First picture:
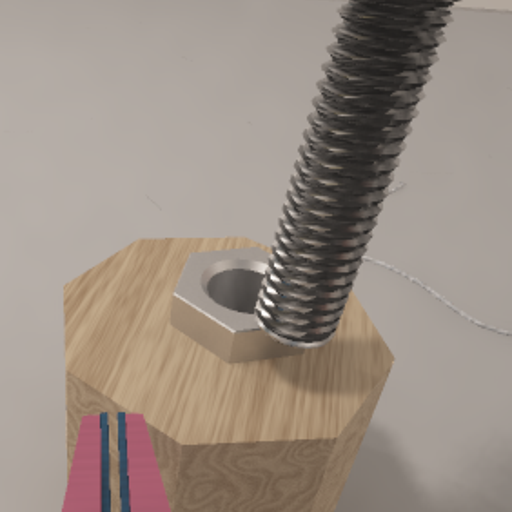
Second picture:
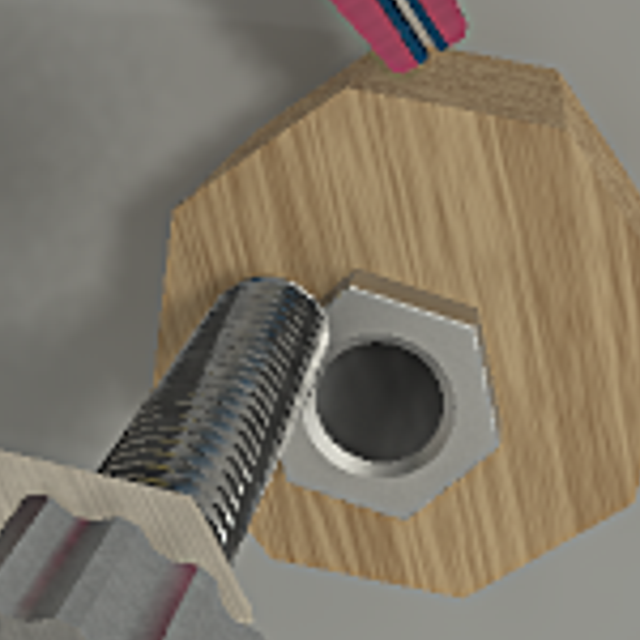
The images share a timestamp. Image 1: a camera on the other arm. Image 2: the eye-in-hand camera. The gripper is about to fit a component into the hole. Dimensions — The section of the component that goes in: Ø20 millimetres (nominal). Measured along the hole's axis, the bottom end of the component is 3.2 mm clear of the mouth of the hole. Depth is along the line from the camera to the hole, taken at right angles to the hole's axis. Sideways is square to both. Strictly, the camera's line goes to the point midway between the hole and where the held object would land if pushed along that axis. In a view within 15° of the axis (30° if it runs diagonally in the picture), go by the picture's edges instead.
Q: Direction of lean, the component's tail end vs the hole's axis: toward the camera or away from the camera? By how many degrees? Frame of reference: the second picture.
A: Away, 4 degrees
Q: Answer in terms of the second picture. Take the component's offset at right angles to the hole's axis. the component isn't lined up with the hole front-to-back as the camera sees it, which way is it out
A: forward, toward the camera
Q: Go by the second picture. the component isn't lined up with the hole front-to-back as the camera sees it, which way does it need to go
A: back, away from the camera
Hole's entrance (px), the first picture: [247, 285]
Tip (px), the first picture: [293, 324]
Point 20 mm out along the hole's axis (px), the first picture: [259, 220]
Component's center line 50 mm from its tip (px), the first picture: [358, 124]
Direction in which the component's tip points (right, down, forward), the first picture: [-0.10, 0.81, 0.58]
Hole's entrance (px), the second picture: [377, 407]
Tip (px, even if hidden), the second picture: [270, 331]
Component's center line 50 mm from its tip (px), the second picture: [187, 475]
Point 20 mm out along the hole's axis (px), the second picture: [363, 456]
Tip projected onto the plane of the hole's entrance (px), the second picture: [274, 325]
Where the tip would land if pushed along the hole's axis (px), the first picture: [290, 334]
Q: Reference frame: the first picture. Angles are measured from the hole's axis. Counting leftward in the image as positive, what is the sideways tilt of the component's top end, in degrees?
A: -3°
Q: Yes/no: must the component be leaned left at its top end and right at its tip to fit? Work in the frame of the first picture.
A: yes
